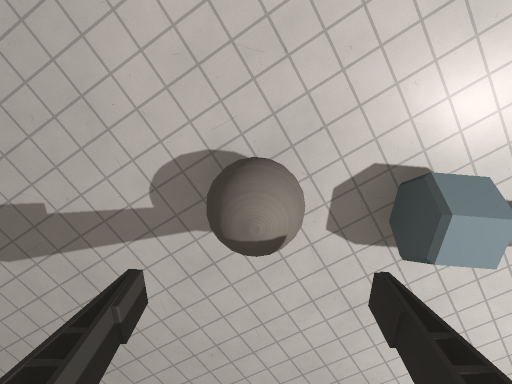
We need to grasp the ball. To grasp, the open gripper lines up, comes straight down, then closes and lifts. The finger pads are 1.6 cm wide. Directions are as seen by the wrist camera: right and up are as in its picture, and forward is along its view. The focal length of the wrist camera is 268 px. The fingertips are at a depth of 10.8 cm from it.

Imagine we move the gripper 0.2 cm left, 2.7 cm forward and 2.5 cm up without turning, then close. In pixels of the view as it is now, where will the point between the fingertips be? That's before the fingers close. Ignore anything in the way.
(254, 218)

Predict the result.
It slips out of the fingers as they lift.

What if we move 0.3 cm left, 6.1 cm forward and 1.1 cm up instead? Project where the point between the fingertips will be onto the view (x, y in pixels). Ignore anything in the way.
(251, 235)

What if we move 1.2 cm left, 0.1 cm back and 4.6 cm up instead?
(228, 173)

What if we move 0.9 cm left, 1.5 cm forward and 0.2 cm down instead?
(238, 279)

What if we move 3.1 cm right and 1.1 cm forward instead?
(328, 278)

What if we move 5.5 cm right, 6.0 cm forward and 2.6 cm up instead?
(345, 211)

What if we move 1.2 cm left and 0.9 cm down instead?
(229, 308)

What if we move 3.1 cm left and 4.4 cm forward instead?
(202, 259)
